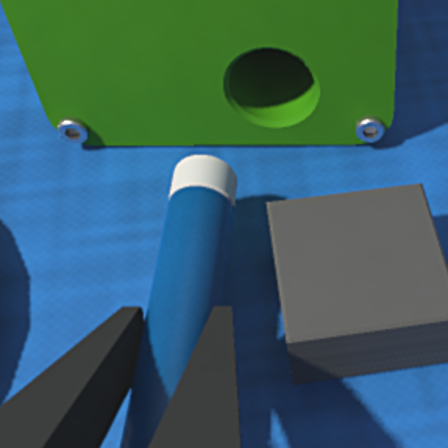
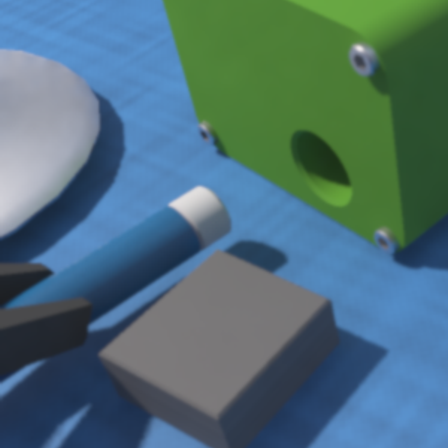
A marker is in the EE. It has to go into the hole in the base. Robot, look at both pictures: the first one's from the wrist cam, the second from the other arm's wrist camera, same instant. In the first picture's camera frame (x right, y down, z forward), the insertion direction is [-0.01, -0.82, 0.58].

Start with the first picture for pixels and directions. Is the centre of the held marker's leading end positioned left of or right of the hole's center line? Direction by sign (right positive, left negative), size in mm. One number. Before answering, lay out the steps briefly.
Leading end at (206, 175), hole at (271, 89)
Gap along the axis ≈ 23.5 mm
Pushed straight in, it lands at (217, 104)
Its miss has a component of 52.0 px left
Scale that way ≈ 4.43 px/mm
Offset = 52.0 / 4.43 = 11.7 mm
Answer: -11.7
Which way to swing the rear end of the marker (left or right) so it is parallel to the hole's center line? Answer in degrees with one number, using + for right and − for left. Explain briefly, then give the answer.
Leading end at (206, 175)
50 mm back along its center line: (174, 372)
If it were straight, that would be at (176, 372)
The difference has a component of 1.9 px left
At about 5.75 px/mm, that's 1.9 / 5.75 = 0.3 mm
Its rear end leans asin(0.3 / 50) = 0° that way
Answer: 0
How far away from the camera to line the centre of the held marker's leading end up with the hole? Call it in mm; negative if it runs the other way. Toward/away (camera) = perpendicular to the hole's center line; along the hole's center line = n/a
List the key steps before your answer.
The first picture: leading end at (206, 175), hole at (271, 89)
The second picture: leading end at (216, 208), hole at (320, 168)
Let g be the gap along the axis, d the offset away from the first picture's camera, and s the offset to the right in the first picture
s ≈ -11.7 mm
In the first picture it looks 19.4 mm out along the axis: 0.61 g + 0.79 d + 0.04 s = 19.4
In the second picture it looks 26.5 mm out along the axis: 0.88 g + 0.39 d - 0.26 s = 26.5
Solving: g = 23.6 mm, d = 6.9 mm
Answer: -6.9
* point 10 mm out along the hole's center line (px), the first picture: (268, 118)
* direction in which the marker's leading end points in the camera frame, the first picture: [0.00, -0.82, 0.58]
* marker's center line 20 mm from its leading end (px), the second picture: (147, 252)
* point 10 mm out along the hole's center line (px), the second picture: (290, 188)
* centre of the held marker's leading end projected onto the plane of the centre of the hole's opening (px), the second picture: (288, 161)
